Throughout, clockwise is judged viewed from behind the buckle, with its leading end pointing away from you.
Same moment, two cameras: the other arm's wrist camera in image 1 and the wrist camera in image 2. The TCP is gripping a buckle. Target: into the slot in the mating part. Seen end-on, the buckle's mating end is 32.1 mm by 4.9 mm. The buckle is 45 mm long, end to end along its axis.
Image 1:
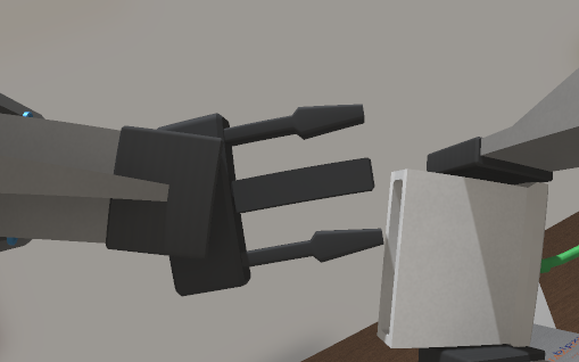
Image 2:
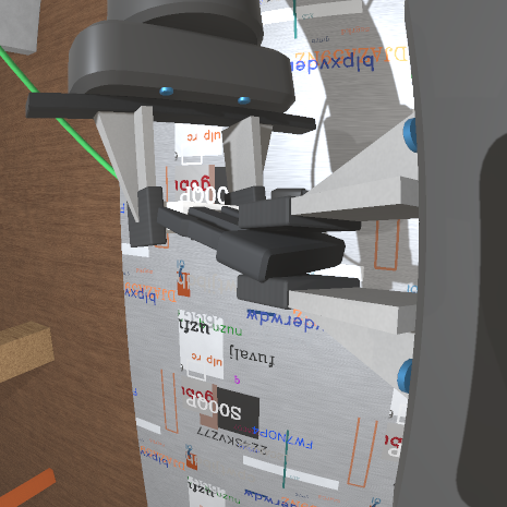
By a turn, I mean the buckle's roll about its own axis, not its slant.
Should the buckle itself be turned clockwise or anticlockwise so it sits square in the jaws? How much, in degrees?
6° clockwise
